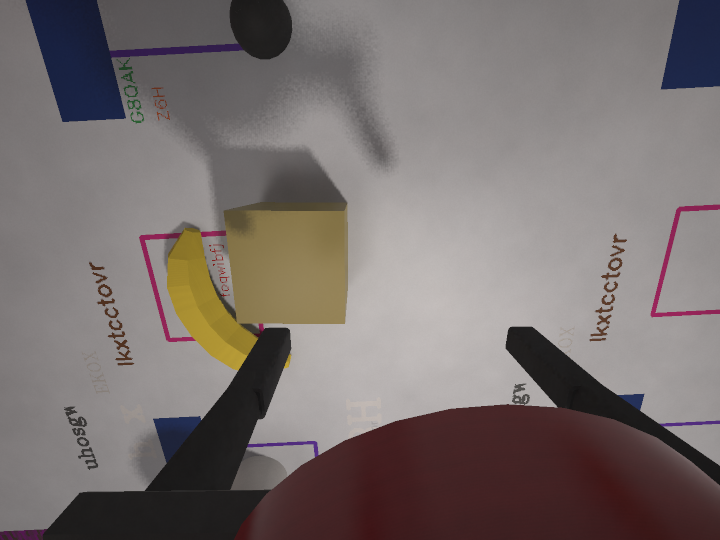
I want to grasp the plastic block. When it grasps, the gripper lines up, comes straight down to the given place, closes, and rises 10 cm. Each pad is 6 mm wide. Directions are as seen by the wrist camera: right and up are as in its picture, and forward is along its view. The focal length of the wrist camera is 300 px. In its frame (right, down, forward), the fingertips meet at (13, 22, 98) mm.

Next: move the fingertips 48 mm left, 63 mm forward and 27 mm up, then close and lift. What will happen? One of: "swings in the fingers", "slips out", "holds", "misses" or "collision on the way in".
holds
